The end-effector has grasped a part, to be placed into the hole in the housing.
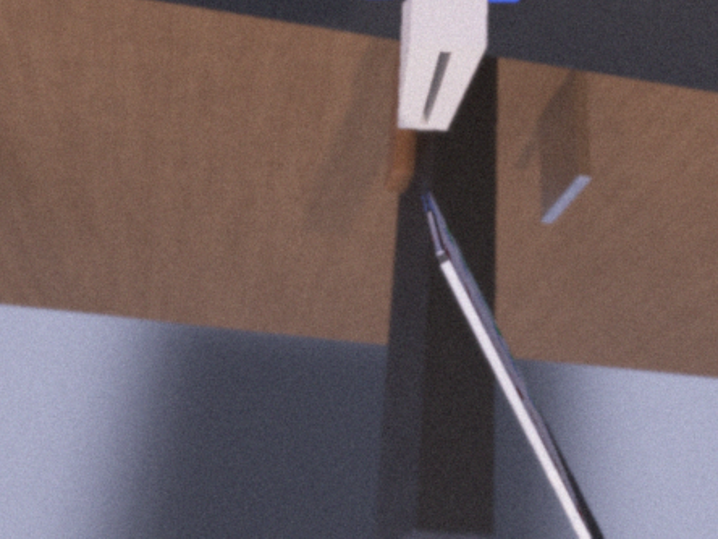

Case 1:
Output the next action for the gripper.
Swing the part's back end 29° left and 15° closer to the camera, pivoting on its tip. Turn it 4° clockwise, as seen from its back end. Move the part 4.4 mm farther from the camera. Then guide it straight in.
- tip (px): (428, 210)
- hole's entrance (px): (432, 95)
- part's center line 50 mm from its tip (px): (593, 535)
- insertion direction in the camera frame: [0.03, -0.97, 0.23]
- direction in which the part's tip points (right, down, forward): [-0.45, -0.89, -0.03]
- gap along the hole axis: 16.7 mm
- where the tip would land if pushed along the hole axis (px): (432, 89)
